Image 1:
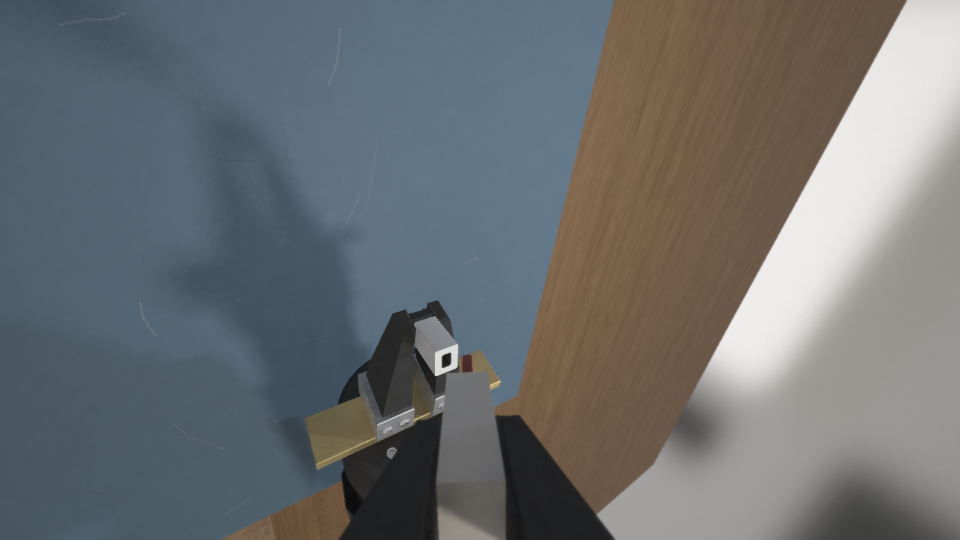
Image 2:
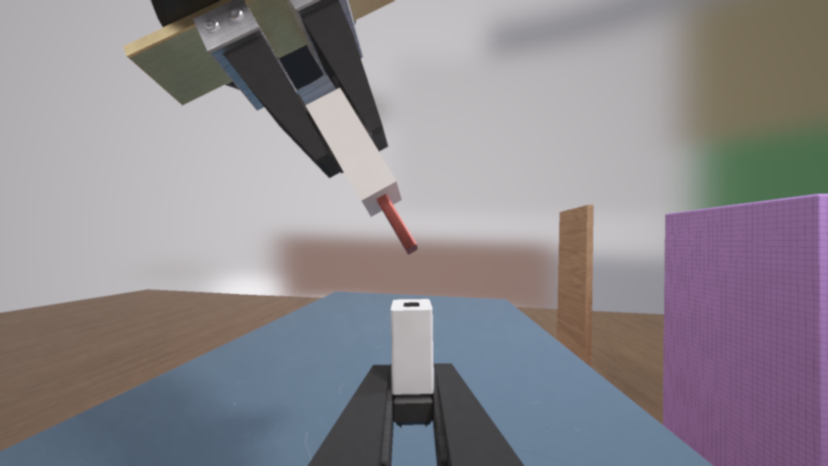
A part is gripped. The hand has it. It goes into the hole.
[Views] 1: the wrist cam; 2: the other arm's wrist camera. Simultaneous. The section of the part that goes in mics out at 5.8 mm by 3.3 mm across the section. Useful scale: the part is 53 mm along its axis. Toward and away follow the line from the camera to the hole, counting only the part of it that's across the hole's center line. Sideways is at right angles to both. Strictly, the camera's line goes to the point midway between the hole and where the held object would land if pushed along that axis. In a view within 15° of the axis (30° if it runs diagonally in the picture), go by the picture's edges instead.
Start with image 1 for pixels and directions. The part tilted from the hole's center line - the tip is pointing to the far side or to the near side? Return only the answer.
far side
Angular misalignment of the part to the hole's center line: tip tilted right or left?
right
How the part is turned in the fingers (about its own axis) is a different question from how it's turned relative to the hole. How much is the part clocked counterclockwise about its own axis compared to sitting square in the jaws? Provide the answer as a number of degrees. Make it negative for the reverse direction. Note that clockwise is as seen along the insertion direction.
0
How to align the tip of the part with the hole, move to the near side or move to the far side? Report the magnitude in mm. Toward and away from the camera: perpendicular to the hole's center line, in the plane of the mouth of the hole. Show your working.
Image 1: tip at (466, 362), hole at (446, 360)
Image 2: tip at (412, 249), hole at (411, 304)
Let g be the gap along the axis, d the offset away from image 1's camera, and s the offset to the right in image 1
s ≈ 4.8 mm
In image 1 it looks 4.5 mm out along the axis: 0.78 g + 0.63 d - 0.01 s = 4.5
In image 2 it looks 14.1 mm out along the axis: 0.98 g - 0.18 d + 0.09 s = 14.1
Solving: g = 12.4 mm, d = -8.2 mm
=> 8.2 mm to the far side
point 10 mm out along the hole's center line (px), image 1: (460, 379)
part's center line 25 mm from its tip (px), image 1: (468, 412)
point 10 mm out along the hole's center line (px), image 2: (410, 261)
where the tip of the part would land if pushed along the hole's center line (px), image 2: (413, 297)
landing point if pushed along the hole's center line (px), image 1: (448, 339)
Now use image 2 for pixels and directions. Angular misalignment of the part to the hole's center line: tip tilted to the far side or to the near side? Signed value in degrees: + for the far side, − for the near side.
-19
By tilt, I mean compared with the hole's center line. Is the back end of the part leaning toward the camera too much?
No
